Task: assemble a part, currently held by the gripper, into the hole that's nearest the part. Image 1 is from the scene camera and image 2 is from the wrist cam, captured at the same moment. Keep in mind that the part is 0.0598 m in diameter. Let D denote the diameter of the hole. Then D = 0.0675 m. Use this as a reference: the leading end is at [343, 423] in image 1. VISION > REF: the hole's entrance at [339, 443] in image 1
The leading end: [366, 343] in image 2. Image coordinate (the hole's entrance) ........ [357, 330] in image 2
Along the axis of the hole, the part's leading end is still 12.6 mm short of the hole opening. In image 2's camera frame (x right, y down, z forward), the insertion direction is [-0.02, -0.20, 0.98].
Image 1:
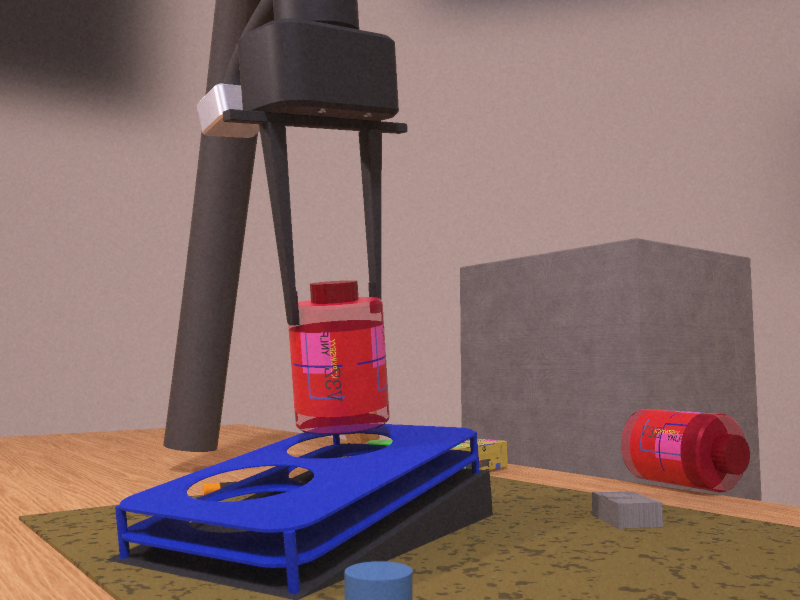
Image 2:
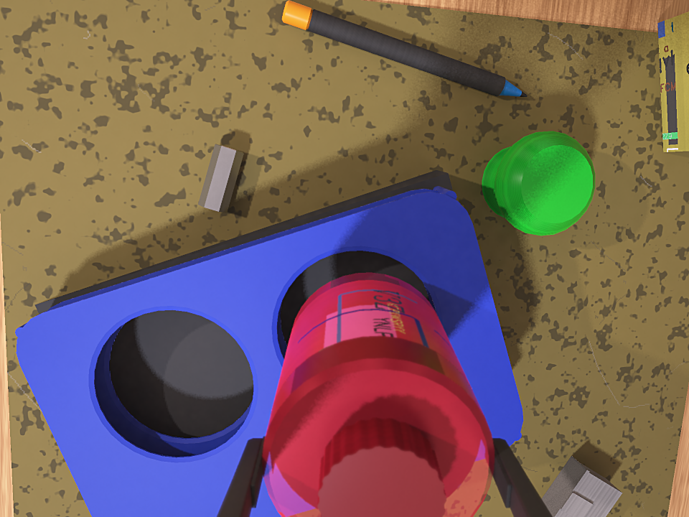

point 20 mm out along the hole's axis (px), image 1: [337, 412]
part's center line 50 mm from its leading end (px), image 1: [337, 345]
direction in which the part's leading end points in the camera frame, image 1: [0.06, 0.99, 0.09]
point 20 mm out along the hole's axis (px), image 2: [359, 347]
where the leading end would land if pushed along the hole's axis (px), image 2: [364, 332]
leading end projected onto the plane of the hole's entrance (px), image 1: [344, 442]

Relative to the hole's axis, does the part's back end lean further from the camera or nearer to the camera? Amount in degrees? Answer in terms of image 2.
further, 3°

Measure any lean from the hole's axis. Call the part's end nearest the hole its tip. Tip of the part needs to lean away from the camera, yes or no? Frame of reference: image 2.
Yes

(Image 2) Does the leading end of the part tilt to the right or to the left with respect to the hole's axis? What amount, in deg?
right, 1°

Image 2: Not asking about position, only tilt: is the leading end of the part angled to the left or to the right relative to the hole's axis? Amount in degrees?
right, 1°

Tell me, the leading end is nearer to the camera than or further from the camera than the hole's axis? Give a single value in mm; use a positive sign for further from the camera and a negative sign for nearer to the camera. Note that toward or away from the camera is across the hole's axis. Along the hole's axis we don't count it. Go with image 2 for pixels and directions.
1.6

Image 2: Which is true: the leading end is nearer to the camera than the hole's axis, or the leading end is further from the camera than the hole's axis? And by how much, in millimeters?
further, 1.6 mm

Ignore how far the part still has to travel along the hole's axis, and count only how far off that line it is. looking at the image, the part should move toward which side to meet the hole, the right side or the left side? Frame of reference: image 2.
the left side

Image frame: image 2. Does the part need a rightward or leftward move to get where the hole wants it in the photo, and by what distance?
Leftward, 2.8 mm
